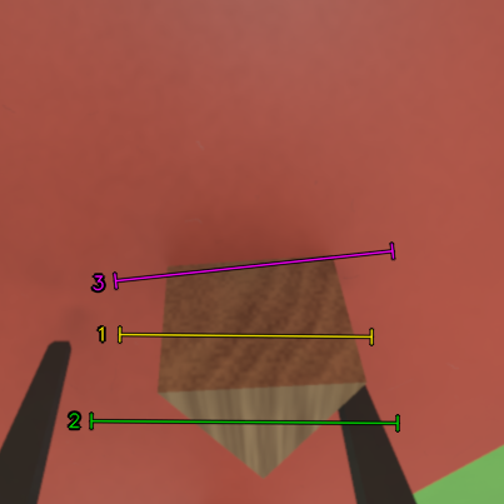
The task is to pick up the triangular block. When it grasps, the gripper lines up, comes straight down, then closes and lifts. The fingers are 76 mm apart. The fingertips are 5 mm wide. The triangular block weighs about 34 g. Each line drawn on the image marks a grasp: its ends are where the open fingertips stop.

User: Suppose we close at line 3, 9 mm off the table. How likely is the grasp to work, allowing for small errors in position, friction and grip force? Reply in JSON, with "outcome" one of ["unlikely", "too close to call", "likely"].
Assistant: {"outcome": "unlikely"}
